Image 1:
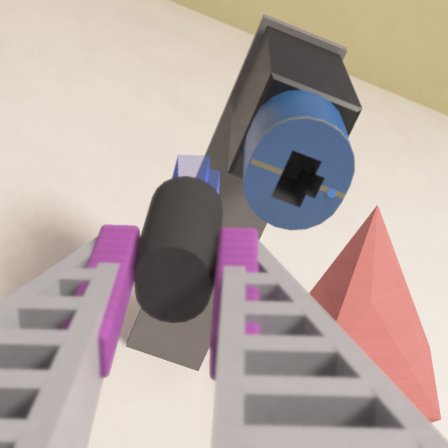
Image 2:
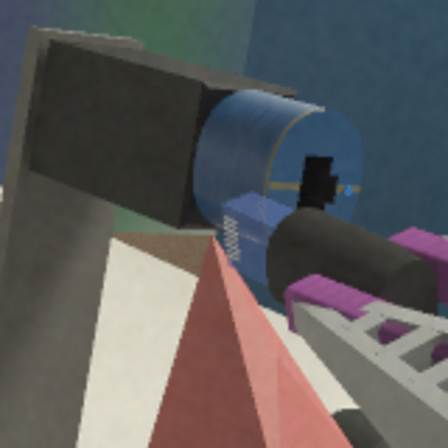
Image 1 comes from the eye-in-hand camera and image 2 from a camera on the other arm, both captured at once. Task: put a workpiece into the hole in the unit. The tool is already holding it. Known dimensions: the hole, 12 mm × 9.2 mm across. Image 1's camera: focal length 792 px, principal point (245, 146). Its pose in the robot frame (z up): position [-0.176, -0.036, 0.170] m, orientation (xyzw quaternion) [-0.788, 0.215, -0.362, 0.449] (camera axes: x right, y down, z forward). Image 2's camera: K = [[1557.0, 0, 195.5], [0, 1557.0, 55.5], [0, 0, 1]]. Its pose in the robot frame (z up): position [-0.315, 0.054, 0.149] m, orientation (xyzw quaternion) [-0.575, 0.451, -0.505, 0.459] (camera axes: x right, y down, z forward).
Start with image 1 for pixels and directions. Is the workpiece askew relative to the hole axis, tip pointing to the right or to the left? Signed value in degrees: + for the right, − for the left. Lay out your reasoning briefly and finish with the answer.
Tip at (193, 179)
30 mm back along its center line: (178, 253)
If it were straight, that would be at (182, 246)
The difference has a component of 3.6 px to the left
At about 5.61 px/mm, that's 3.6 / 5.61 = 0.6 mm
Its rear end leans asin(0.6 / 30) = 1° that way, so its tip points to the right
Final answer: +1
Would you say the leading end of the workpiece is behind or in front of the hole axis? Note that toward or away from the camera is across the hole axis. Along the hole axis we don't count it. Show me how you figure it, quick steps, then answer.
Image 1: tip at (193, 179), hole at (296, 179)
Image 2: tip at (238, 228), hole at (313, 188)
Let g be the gap along the axis, d the offset away from image 1's camera, and s the offset to the right in image 1
s ≈ -22.2 mm
In image 1 it looks -2.8 mm out along the axis: 0.4 g + 0.91 d + 0.15 s = -2.8
In image 2 it looks -10.0 mm out along the axis: 0.71 g + 0.38 d + 0.59 s = -10.0
Solving: g = 5.3 mm, d = -1.7 mm
Final answer: In front
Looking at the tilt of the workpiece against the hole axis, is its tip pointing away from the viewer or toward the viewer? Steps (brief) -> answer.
Tip at (193, 179)
30 mm back along its center line: (178, 253)
If it were straight, that would be at (182, 246)
The difference has a component of 7.2 px away from the viewer
At about 4.98 px/mm, that's 7.2 / 4.98 = 1.4 mm
Its rear end leans asin(1.4 / 30) = 3° that way, so its tip points toward the viewer
Final answer: Toward
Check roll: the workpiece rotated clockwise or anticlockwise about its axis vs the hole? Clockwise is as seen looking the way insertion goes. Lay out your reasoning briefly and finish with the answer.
Across its tip, its midline runs from (173, 178) to (214, 180)
Matched to the hole, that would run from (174, 172) to (213, 186)
So it's rolled about 21° anticlockwise
Final answer: Anticlockwise
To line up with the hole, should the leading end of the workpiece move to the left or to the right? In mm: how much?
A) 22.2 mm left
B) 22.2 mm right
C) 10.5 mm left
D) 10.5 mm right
B
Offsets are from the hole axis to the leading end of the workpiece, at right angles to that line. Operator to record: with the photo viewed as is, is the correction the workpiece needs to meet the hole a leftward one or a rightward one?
Rightward
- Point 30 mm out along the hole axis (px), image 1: (304, 243)
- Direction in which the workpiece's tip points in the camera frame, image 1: [0.03, -0.40, 0.92]
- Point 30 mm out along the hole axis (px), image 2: (437, 229)
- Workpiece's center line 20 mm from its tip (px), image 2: (317, 265)
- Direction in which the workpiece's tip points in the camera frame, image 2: [-0.61, -0.21, 0.77]
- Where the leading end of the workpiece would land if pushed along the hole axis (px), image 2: (217, 220)
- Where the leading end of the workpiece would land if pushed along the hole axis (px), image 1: (195, 169)
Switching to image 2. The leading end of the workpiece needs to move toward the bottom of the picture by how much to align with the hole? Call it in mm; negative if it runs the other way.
-10.8
